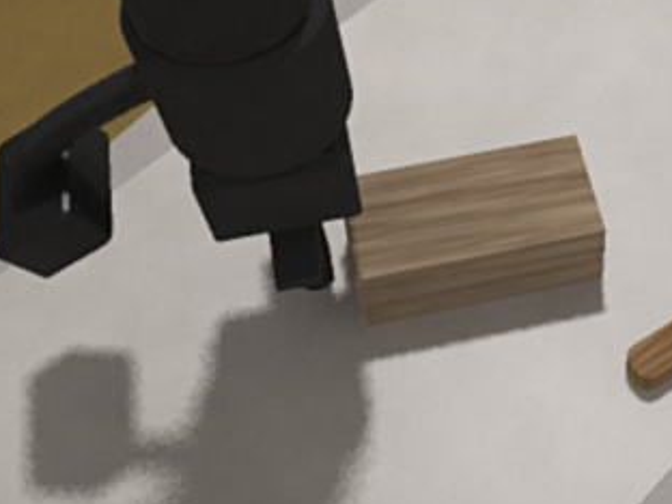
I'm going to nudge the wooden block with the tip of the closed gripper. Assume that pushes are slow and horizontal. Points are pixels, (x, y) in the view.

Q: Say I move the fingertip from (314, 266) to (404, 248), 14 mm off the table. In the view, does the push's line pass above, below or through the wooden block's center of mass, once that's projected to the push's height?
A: Through it

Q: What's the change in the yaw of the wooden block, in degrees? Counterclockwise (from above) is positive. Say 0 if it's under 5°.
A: 0
